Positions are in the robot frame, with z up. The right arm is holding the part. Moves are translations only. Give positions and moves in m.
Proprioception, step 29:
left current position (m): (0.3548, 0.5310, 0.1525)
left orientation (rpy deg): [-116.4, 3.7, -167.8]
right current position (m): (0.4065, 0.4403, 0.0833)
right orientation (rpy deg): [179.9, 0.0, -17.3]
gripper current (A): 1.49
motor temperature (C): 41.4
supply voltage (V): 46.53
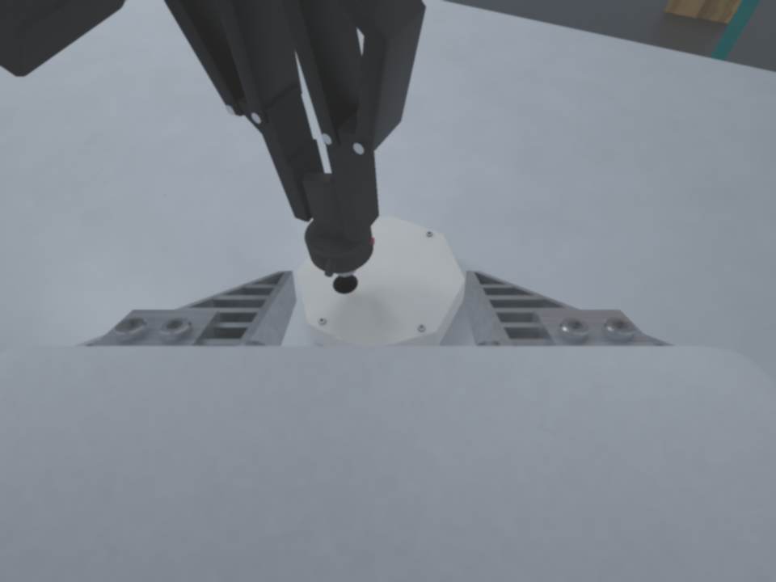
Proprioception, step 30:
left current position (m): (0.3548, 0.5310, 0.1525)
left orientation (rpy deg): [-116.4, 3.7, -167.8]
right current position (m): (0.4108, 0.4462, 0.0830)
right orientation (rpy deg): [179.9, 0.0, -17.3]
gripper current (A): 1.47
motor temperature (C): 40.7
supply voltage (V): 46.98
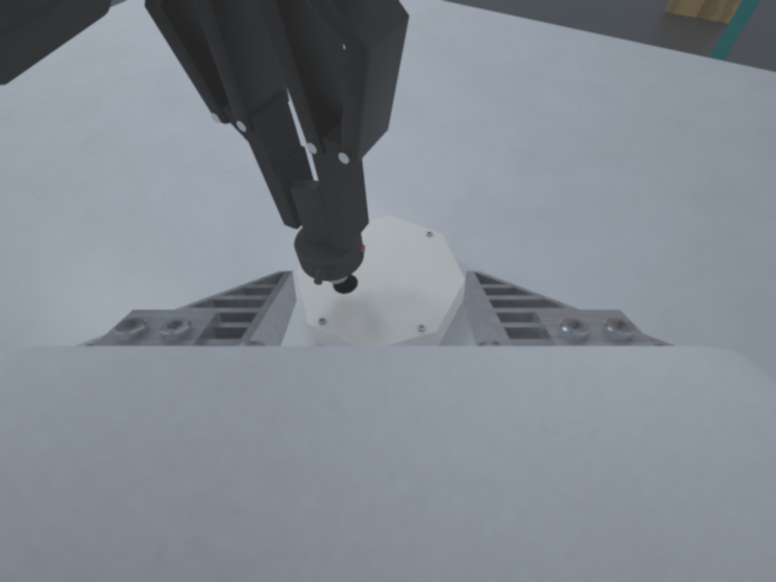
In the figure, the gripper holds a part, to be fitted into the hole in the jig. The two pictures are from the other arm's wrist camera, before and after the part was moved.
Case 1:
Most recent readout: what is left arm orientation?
[-116.4, 3.7, -167.8]

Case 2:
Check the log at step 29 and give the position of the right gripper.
(0.4065, 0.4403, 0.0833)
